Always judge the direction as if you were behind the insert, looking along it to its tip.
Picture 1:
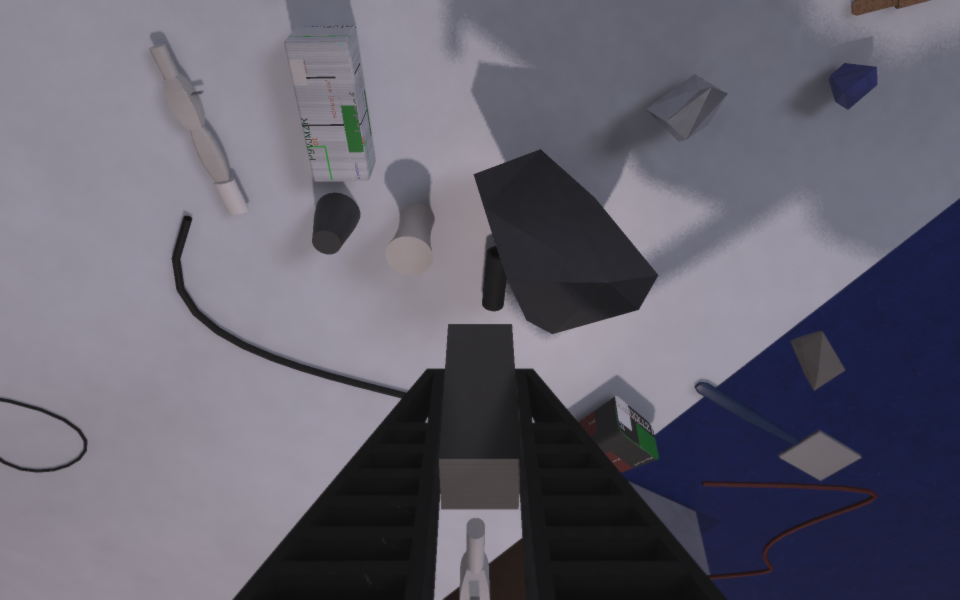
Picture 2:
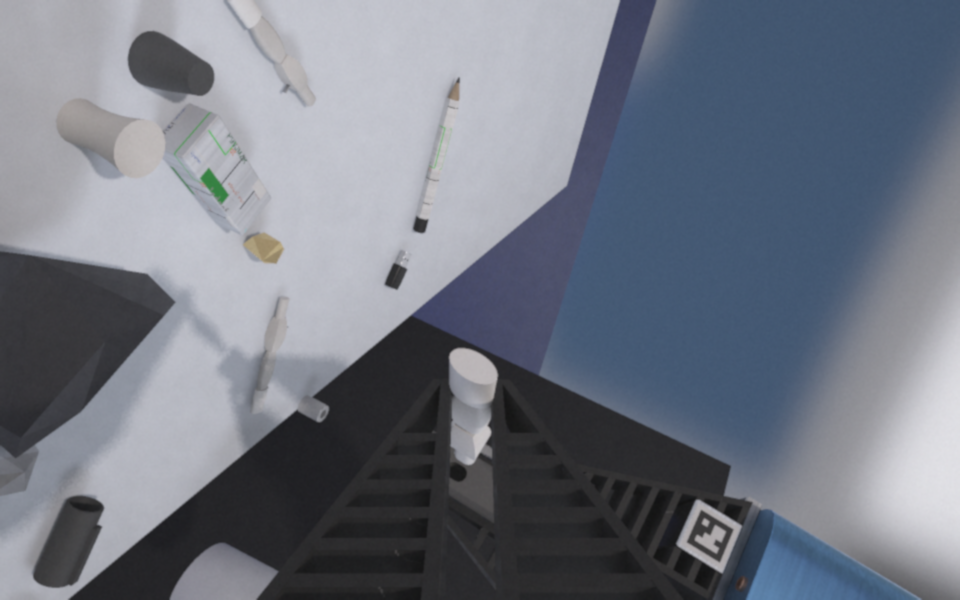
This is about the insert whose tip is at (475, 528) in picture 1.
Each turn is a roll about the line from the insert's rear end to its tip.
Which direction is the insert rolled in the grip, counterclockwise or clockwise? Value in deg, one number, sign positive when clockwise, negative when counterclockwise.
32
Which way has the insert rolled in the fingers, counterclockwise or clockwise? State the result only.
clockwise
